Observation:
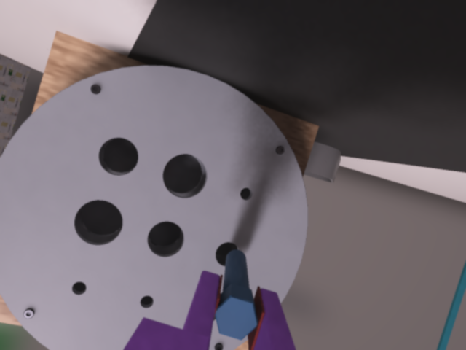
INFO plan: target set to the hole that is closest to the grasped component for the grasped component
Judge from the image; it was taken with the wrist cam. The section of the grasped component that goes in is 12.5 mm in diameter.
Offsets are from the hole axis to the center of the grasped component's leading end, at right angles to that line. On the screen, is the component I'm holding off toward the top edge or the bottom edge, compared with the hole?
bottom
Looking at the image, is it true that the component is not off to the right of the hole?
No
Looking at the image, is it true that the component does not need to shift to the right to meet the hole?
Yes
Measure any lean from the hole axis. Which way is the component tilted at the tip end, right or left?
Right
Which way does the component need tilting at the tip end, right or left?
Left
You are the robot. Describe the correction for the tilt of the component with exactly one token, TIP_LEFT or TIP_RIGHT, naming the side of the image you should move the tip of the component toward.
TIP_LEFT
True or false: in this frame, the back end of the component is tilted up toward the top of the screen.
True
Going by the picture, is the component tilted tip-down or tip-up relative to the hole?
tip-down
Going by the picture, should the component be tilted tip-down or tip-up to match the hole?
tip-up
